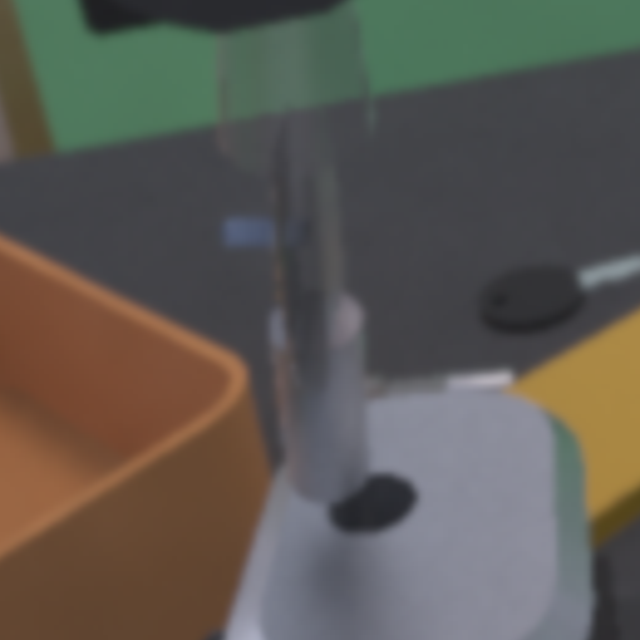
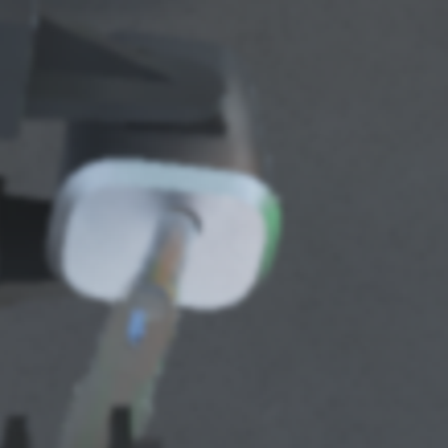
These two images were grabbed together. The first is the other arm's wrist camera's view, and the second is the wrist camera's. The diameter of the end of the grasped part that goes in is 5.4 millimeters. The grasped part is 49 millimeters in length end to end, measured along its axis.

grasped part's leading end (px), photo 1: x=330, y=470
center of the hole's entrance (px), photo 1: x=372, y=503
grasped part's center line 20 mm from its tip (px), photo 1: x=309, y=251
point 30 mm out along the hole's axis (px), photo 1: x=338, y=103
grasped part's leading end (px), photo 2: x=177, y=227
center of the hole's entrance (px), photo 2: x=178, y=227
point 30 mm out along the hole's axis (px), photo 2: x=186, y=398
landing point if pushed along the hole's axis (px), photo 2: x=176, y=211
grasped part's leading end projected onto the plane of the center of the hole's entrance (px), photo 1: x=334, y=513
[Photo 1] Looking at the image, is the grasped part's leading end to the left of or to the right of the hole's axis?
left
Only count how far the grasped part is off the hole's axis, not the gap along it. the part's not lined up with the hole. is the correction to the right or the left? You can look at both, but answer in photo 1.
to the right
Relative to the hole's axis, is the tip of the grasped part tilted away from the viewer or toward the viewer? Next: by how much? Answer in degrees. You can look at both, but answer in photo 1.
away, 15 deg
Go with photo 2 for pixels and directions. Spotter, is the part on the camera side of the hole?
Yes
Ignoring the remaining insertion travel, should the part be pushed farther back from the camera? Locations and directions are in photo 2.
Yes.
